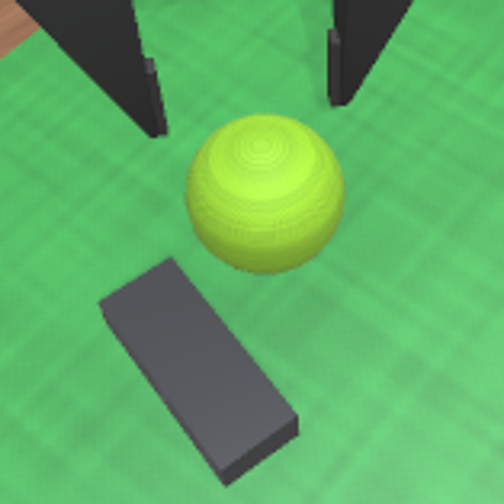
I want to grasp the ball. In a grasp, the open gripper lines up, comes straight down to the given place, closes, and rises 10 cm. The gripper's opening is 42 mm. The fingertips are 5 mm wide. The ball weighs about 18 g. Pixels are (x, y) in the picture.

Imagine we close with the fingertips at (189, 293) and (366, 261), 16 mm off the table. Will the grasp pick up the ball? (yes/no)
no
